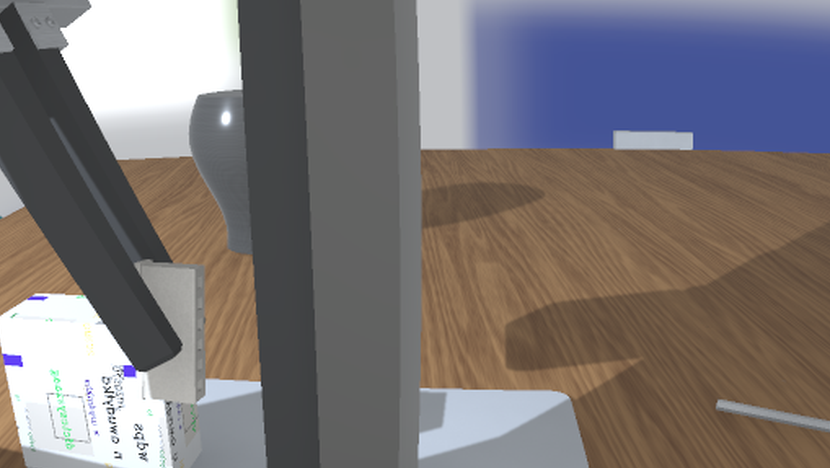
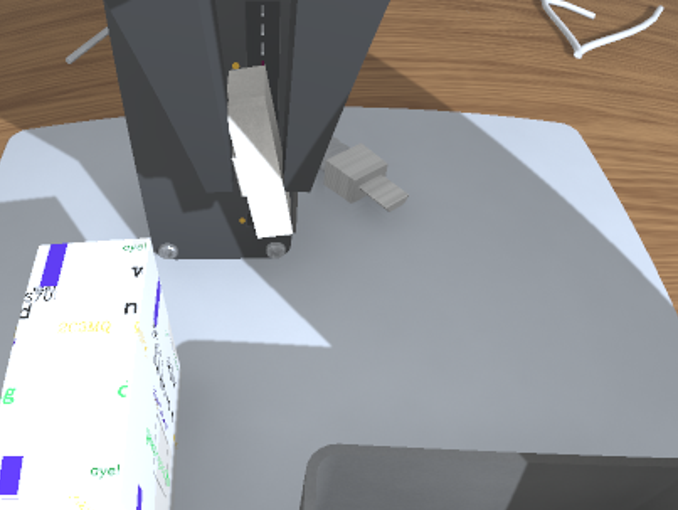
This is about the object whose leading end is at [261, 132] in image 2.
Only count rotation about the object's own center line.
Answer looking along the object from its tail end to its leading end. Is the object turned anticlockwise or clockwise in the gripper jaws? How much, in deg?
Anticlockwise, 10°
